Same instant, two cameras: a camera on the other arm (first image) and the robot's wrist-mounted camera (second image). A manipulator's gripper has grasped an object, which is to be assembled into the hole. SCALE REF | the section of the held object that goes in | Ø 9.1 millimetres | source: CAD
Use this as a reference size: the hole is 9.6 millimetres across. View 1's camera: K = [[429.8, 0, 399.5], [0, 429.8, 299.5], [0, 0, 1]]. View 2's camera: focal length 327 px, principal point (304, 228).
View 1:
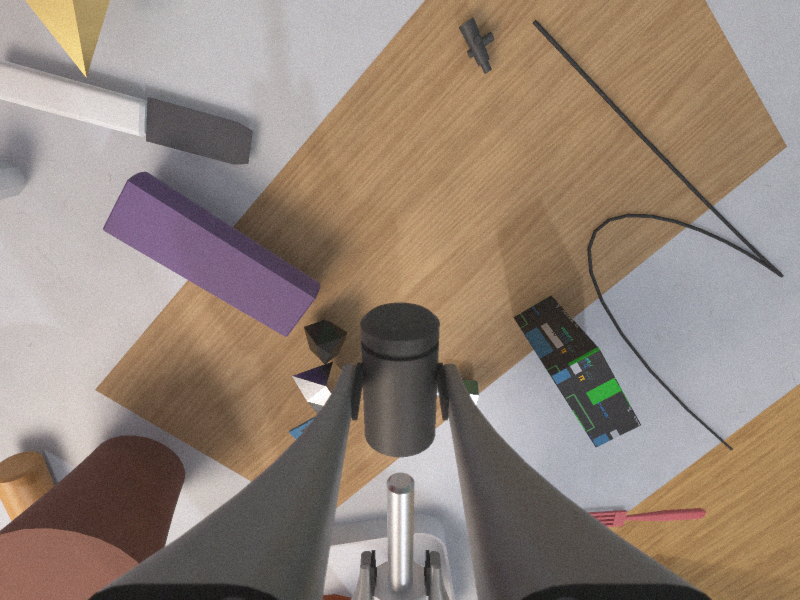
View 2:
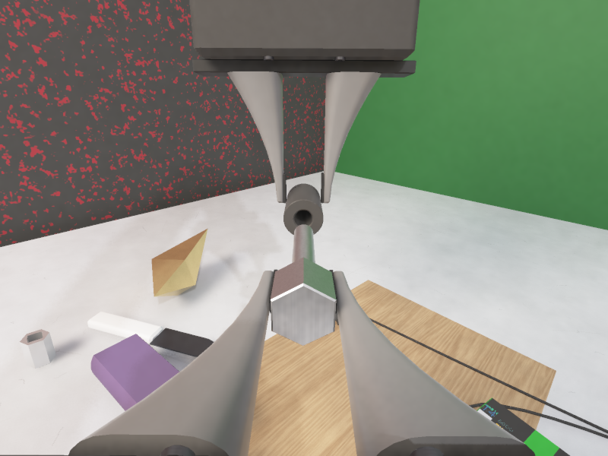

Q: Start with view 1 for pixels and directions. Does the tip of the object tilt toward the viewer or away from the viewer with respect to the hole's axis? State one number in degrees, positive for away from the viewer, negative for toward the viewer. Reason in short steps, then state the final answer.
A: Tip at (400, 480)
50 mm back along its center line: (400, 582)
If it were straight, that would be at (400, 582)
The difference has a component of 0.0 px away from the viewer
At about 2.73 px/mm, that's 0.0 / 2.73 = 0.0 mm
Its rear end leans asin(0.0 / 50) = 0° that way
=> 0
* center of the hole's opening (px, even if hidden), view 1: (400, 432)
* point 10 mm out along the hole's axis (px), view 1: (400, 458)
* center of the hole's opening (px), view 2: (303, 219)
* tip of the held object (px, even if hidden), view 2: (303, 232)
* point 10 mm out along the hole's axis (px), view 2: (303, 225)
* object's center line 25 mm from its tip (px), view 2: (303, 255)
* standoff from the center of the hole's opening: 19.3 mm
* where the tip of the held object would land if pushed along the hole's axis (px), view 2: (303, 219)
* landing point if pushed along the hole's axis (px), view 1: (400, 432)
